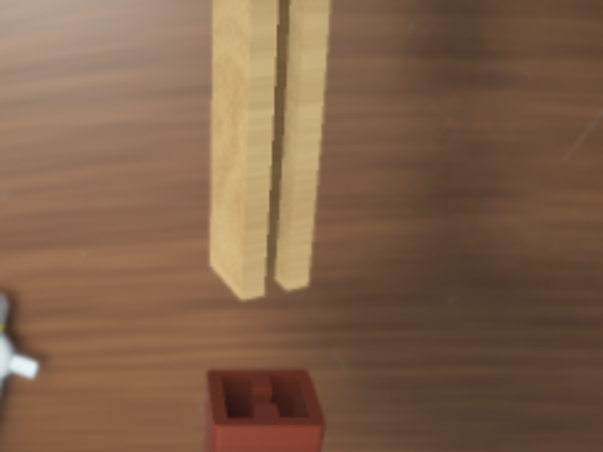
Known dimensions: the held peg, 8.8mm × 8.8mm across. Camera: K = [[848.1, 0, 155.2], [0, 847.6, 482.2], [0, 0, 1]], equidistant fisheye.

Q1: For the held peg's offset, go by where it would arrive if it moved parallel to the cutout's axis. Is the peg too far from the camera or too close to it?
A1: Too far from the camera, by 10.3 mm.

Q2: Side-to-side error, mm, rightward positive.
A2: -1.6 mm

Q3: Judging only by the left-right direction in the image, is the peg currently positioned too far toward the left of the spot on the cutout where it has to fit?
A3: Yes

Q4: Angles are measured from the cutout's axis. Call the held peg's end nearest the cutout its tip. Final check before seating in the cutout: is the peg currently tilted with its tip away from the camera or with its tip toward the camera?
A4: It is tilted with its tip 8° away from the camera.

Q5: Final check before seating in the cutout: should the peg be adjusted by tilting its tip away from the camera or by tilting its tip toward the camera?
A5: It should be adjusted by tilting its tip 8° toward the camera.

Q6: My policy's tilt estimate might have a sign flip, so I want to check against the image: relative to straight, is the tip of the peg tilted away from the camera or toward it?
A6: The tip is tilted away from the camera.

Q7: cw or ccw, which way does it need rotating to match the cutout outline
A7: cw

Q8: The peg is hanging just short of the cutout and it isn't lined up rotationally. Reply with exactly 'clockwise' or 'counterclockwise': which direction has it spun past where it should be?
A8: counterclockwise
